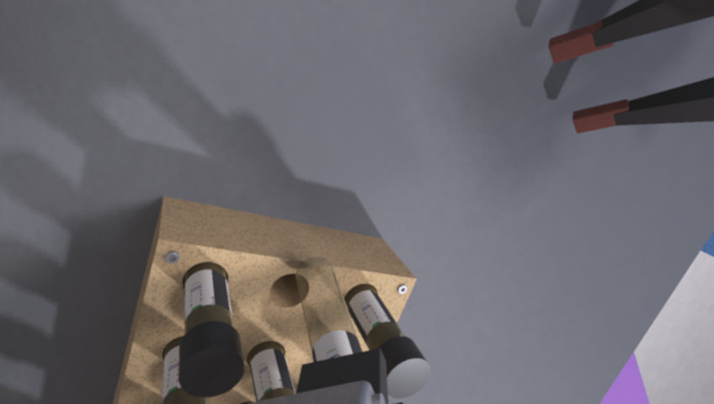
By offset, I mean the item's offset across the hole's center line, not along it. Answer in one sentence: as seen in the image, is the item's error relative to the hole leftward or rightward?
Its error is rightward.

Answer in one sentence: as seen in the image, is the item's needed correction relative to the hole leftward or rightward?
Its needed correction is leftward.

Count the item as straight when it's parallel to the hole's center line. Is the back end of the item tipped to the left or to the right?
left

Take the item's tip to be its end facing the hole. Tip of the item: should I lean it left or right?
Left.

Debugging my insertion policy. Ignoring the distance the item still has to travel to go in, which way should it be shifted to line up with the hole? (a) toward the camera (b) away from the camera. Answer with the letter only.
b

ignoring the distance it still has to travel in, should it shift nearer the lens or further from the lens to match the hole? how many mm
further from the lens, 8 mm
